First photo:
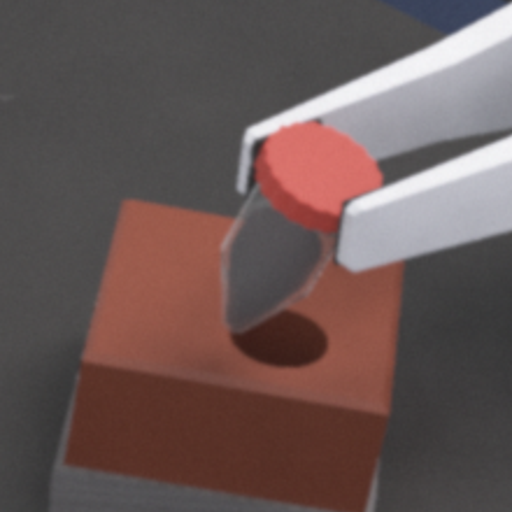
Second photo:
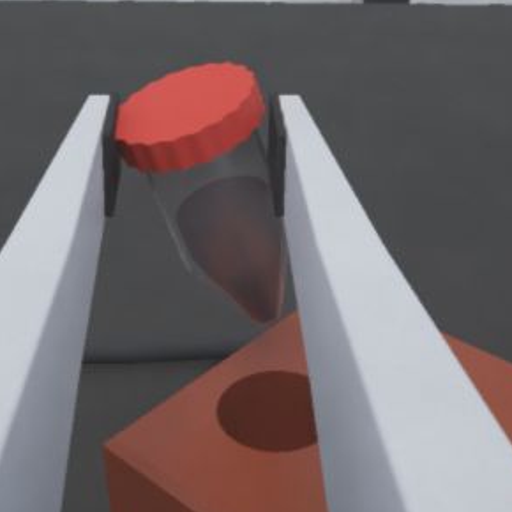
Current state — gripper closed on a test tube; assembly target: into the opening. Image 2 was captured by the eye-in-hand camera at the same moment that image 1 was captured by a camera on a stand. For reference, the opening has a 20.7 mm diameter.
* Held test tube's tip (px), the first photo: (233, 323)
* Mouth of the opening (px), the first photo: (279, 337)
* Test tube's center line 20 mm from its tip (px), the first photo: (272, 258)
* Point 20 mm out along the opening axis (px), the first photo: (296, 258)
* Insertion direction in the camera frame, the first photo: [-0.23, 0.87, 0.43]
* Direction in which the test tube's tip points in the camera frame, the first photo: [-0.45, 0.73, 0.51]
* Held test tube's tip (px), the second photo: (267, 318)
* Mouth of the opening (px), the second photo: (276, 409)
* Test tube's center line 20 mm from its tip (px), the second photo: (232, 230)
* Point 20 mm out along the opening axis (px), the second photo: (272, 310)
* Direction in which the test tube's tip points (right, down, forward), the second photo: [0.33, 0.84, 0.42]
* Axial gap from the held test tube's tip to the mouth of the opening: 8.7 mm
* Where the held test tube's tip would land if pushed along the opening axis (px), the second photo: (269, 357)
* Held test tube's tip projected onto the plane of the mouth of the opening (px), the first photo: (226, 358)

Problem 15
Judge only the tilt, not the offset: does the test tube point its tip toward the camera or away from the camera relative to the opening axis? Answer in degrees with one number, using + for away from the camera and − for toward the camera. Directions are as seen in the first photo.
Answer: 8

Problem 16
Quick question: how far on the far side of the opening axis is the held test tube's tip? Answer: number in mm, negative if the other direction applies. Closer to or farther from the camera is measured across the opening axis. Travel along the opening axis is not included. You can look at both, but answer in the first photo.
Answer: -10.6

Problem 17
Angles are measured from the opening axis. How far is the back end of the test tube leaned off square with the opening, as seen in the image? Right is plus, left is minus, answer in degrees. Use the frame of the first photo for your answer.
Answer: 14°

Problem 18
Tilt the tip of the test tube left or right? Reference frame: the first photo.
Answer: Right

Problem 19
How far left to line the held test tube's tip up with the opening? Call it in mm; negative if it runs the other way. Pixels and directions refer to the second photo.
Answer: -1.0
